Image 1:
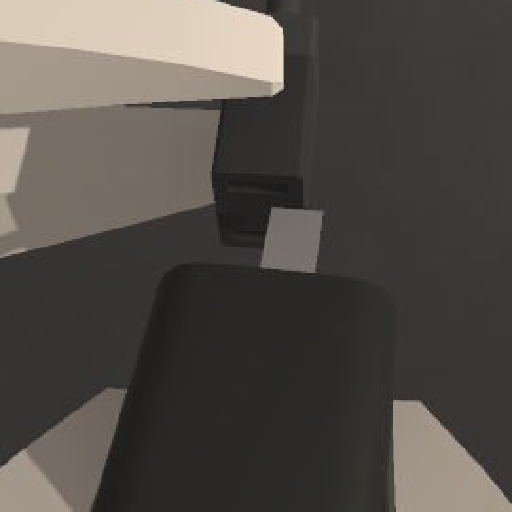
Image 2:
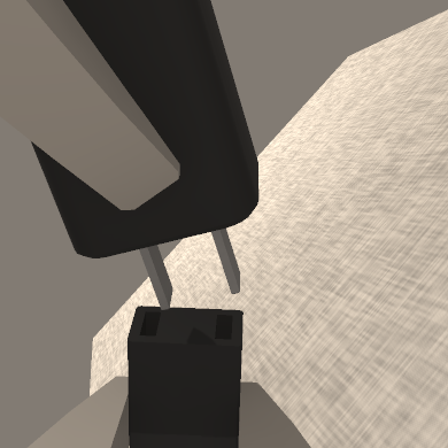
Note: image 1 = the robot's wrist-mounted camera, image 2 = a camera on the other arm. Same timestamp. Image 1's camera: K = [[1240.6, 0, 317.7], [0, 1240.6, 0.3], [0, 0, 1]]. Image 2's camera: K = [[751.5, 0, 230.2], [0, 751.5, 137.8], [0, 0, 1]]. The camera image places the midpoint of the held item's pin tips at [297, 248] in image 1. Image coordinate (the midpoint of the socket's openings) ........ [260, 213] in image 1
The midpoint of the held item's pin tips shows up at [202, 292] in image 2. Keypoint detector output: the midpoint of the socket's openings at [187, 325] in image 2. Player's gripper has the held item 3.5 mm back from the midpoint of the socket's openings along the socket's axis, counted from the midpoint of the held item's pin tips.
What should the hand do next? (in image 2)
Tilt the held item's tail end 18 degrees right, pivoting on its tip. Move the held item 2.5 mm left and 4.8 mm closer to the camera. Then push it straight in.
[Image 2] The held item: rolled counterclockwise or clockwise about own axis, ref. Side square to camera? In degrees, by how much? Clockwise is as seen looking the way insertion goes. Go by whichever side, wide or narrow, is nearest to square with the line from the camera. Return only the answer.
14 degrees clockwise
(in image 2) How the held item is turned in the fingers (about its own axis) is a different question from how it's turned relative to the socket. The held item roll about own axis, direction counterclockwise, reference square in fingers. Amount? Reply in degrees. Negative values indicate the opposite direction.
-1
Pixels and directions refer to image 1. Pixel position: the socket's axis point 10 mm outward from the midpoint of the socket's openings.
[251, 285]
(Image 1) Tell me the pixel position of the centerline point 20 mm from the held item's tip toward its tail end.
[274, 375]
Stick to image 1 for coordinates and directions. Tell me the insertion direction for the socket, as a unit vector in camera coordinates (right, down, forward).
[0.07, -0.78, 0.62]
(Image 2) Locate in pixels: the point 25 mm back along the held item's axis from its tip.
[158, 167]
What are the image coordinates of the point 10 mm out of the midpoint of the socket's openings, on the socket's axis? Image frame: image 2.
[188, 273]
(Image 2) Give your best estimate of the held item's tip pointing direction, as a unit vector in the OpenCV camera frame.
[0.27, 0.90, 0.33]
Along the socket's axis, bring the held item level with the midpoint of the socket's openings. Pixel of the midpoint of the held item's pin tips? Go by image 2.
[201, 310]
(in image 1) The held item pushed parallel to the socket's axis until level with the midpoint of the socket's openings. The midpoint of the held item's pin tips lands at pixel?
[299, 223]
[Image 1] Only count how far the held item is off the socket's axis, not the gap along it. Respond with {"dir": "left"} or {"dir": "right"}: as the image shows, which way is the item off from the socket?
{"dir": "right"}
